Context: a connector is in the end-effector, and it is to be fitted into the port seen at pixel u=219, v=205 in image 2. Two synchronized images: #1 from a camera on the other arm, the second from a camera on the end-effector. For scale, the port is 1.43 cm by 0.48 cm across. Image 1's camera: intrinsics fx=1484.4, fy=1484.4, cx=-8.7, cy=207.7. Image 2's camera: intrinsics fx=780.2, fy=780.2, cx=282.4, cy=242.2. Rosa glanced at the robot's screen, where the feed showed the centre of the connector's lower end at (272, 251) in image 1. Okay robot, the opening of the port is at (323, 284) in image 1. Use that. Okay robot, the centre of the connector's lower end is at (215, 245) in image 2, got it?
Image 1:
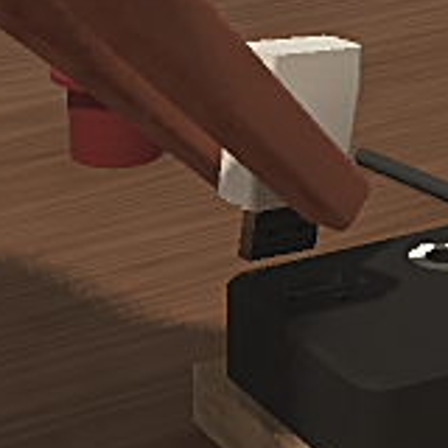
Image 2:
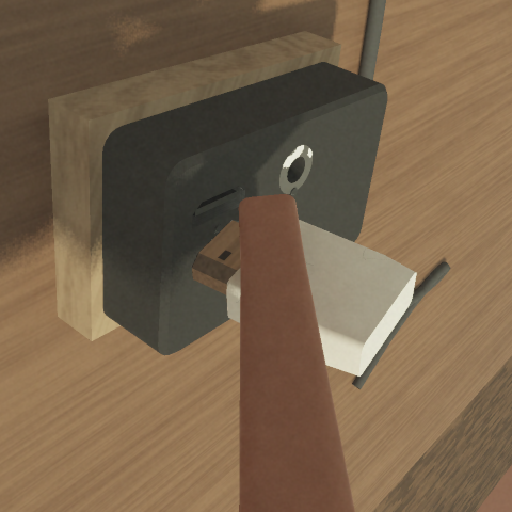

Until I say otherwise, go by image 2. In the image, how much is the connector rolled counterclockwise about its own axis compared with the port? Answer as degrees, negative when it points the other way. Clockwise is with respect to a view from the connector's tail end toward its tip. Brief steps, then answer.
Across its tip, its midline runs from (190, 269) to (238, 222)
Matched to the port, that would run from (190, 262) to (238, 229)
So it's rolled about 12° counterclockwise
Answer: +12
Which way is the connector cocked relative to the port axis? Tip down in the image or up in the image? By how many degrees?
down, 5 degrees
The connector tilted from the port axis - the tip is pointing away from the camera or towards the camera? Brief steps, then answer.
Tip at (215, 245)
30 mm back along its center line: (370, 315)
If it were straight, that would be at (357, 326)
The difference has a component of 7.7 px away from the camera
At about 2.34 px/mm, that's 7.7 / 2.34 = 3.3 mm
Its tail end leans asin(3.3 / 30) = 6° that way, so its tip points towards the camera
Answer: towards
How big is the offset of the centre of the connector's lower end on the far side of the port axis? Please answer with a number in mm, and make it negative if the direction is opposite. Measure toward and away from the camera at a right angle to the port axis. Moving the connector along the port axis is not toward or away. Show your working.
Image 2: tip at (215, 245), port at (219, 205)
Image 1: tip at (272, 251), port at (323, 284)
Let g be the gap along the axis, d the offset away from image 2's camera, and s the offset downward in image 2
s ≈ 6.6 mm
In image 2 it looks 2.6 mm out along the axis: 0.82 g + 0.57 d - 0.02 s = 2.6
In image 1 it looks -7.9 mm across the axis (right is positive): 1.0 d - 0.09 s = -7.9
Solving: g = 8.4 mm, d = -7.3 mm
Answer: -7.3
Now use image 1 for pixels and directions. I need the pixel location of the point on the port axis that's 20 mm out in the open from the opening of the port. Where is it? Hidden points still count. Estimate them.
(326, 168)
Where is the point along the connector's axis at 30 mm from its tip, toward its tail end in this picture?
(298, 65)
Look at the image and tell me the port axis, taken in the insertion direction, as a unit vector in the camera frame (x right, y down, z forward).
[0.06, 0.93, 0.37]
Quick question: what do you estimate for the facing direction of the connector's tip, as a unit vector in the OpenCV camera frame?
[-0.07, 0.94, 0.33]
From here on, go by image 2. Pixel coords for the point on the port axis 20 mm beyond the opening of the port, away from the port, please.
(303, 250)
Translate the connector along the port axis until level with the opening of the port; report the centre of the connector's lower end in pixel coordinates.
(181, 225)
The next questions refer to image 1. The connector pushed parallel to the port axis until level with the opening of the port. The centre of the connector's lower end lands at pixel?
(272, 298)
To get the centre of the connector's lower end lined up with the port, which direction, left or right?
right
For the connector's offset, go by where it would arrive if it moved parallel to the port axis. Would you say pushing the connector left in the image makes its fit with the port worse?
Yes
